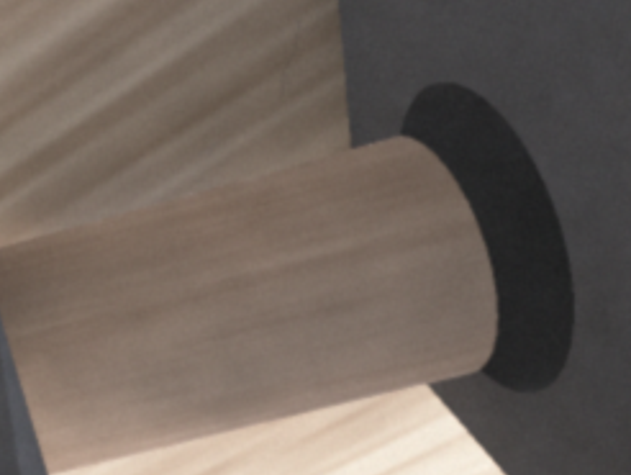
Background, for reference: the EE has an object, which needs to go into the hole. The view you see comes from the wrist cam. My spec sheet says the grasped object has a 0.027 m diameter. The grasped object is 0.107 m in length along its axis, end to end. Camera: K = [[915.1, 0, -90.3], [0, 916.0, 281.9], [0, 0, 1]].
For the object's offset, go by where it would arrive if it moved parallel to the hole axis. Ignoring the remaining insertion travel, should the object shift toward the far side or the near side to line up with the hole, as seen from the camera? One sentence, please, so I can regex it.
It should shift toward the near side.
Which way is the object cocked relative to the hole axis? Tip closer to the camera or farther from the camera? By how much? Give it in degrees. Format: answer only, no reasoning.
1° farther
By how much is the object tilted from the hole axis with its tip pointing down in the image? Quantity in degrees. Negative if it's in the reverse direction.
0
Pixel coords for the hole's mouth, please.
[472, 237]
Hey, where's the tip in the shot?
[426, 254]
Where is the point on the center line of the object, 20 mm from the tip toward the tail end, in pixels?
[246, 302]
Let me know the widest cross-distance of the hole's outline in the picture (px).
324
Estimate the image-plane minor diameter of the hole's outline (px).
149
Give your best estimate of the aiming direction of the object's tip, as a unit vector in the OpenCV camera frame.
[0.96, -0.26, -0.13]
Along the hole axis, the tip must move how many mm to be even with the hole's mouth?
1 mm
